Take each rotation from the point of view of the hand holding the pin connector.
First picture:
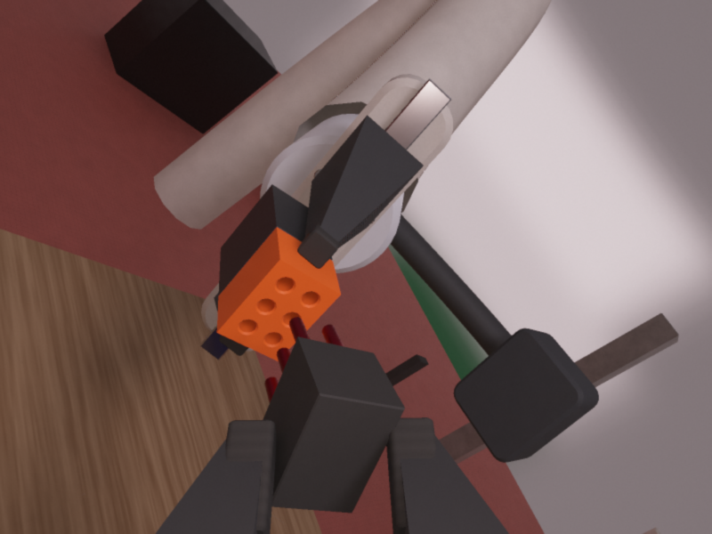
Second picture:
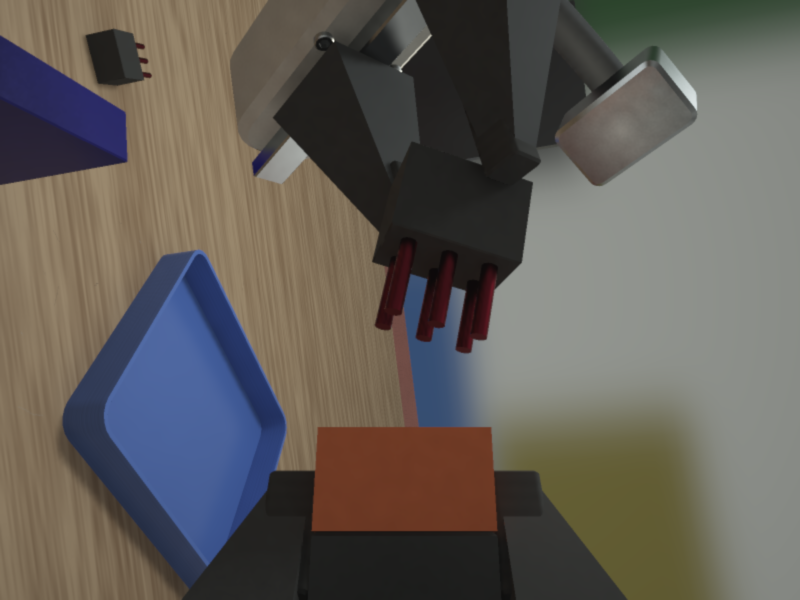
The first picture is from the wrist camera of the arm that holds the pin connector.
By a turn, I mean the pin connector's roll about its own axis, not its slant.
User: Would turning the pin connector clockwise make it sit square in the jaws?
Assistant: No
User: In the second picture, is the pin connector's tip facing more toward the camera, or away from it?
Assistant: Toward
